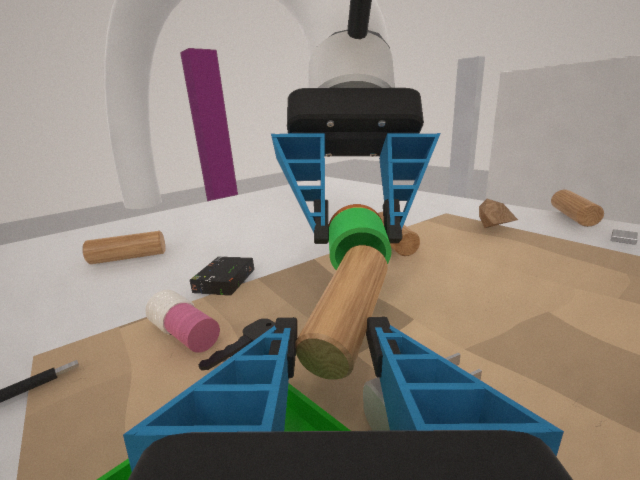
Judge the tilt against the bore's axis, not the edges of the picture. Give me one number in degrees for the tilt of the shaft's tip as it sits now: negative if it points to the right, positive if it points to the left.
-20.4°
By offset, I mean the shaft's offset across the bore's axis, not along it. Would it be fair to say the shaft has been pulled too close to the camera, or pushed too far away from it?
pushed
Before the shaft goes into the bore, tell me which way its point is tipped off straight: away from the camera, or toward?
Away
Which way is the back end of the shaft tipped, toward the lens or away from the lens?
Toward the lens
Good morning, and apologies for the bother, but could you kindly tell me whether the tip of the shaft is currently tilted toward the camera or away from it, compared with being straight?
Away
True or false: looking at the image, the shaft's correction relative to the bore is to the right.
False
